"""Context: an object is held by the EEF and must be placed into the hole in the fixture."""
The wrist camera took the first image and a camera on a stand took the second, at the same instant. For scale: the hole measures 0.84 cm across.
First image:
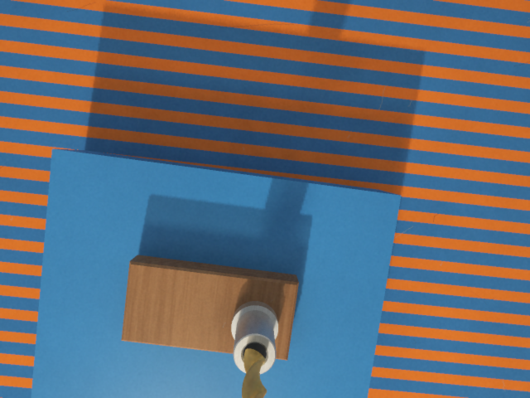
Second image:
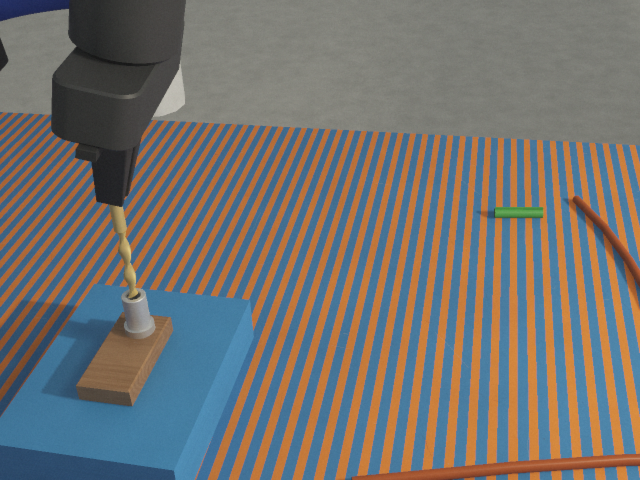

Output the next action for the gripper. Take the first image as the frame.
It's lined up and straight, so guide it straight in.
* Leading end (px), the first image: (254, 355)
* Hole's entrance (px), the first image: (254, 354)
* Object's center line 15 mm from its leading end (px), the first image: (254, 378)
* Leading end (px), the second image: (133, 294)
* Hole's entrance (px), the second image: (133, 295)
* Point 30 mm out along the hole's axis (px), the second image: (125, 255)
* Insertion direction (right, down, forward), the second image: [0.04, 0.83, 0.56]
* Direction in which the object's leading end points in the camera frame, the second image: [0.03, 0.83, 0.56]
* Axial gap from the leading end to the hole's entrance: 0 mm
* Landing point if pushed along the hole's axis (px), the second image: (133, 295)
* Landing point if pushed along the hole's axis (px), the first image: (254, 354)
